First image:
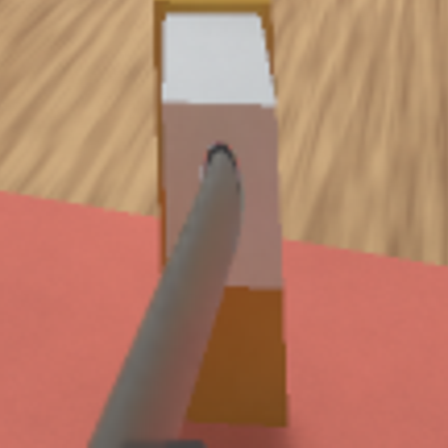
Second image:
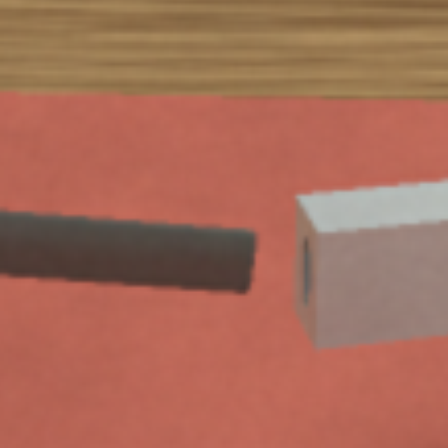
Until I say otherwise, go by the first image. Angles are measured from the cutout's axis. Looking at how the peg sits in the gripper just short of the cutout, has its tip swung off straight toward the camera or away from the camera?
Its tip has swung 7.1° away from the camera.
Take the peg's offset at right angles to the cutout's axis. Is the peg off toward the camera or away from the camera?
toward the camera
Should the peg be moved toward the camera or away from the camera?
away from the camera
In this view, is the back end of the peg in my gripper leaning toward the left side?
Yes
